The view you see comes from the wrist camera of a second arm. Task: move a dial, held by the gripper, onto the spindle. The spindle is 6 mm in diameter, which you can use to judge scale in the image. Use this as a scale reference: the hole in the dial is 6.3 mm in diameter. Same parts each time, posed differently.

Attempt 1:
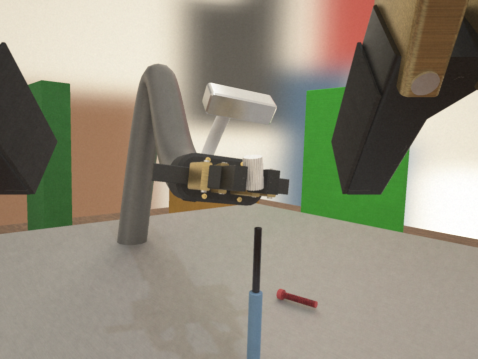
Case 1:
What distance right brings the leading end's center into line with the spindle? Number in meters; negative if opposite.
0.0043

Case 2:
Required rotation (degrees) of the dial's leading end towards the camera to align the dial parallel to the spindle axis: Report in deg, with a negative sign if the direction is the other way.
9.9
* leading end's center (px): (253, 187)
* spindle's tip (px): (258, 227)

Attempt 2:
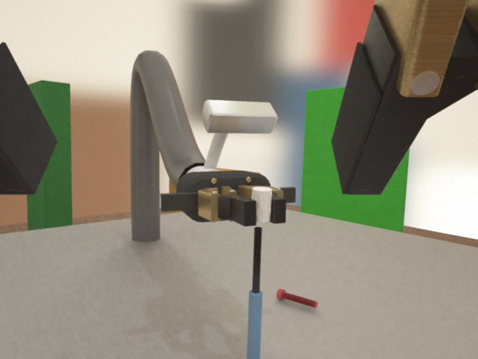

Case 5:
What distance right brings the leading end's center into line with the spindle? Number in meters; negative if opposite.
-0.0014

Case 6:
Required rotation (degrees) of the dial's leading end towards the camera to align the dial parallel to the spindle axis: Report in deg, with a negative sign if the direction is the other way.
5.5
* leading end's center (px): (260, 219)
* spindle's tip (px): (258, 227)

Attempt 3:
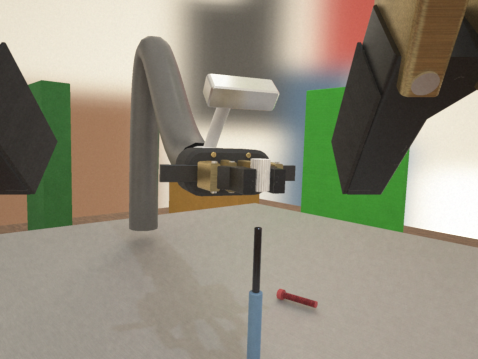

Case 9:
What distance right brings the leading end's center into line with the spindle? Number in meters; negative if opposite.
0.0000

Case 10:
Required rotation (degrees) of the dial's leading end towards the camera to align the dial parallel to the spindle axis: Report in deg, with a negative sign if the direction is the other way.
0.0
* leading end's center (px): (259, 190)
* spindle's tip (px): (258, 227)

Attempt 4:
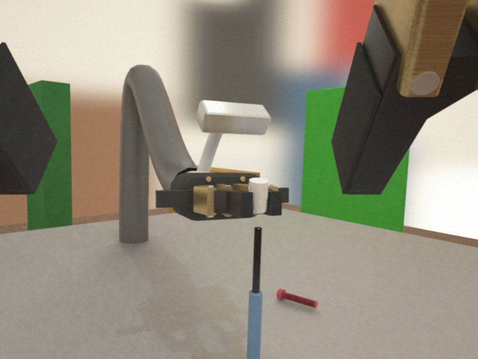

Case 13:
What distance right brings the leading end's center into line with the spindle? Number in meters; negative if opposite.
0.0017

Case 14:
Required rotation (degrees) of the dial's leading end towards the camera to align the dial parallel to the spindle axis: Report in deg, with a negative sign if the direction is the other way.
10.9
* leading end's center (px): (256, 210)
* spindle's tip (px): (258, 227)

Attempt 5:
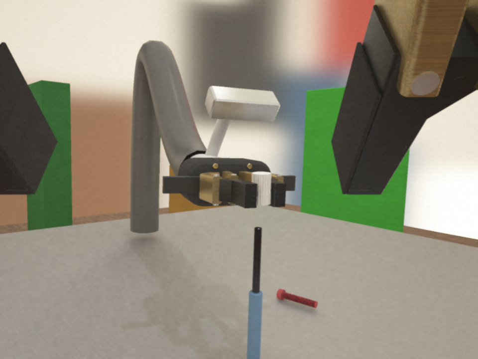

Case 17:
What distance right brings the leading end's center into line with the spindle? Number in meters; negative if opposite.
-0.0014

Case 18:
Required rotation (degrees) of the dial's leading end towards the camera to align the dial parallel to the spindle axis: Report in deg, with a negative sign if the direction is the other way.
3.5
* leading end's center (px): (260, 203)
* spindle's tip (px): (258, 227)

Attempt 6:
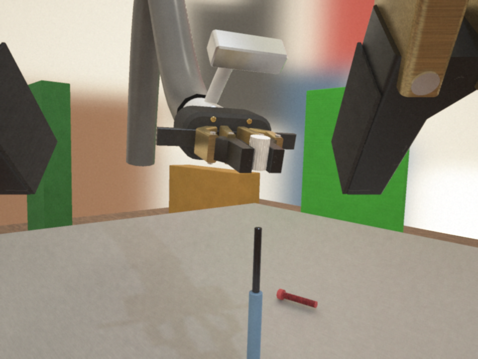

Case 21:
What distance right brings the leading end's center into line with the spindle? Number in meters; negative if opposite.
0.0032

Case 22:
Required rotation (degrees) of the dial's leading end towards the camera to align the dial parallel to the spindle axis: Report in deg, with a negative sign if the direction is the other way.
11.7
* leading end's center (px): (256, 168)
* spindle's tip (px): (258, 227)

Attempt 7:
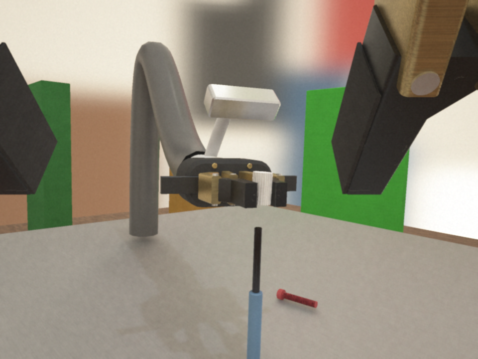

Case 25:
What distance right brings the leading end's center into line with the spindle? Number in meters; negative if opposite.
-0.0012

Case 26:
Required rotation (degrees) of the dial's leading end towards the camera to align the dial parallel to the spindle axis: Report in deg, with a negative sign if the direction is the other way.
-0.9
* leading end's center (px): (260, 203)
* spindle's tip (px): (258, 227)

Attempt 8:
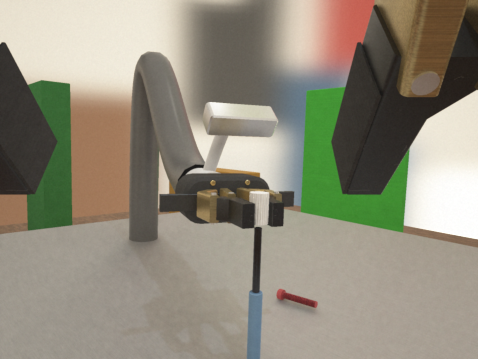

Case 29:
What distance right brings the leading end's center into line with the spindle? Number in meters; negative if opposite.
0.0000

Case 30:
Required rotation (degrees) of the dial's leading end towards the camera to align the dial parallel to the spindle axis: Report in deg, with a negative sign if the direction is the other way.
-0.1
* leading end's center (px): (258, 223)
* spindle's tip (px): (258, 227)
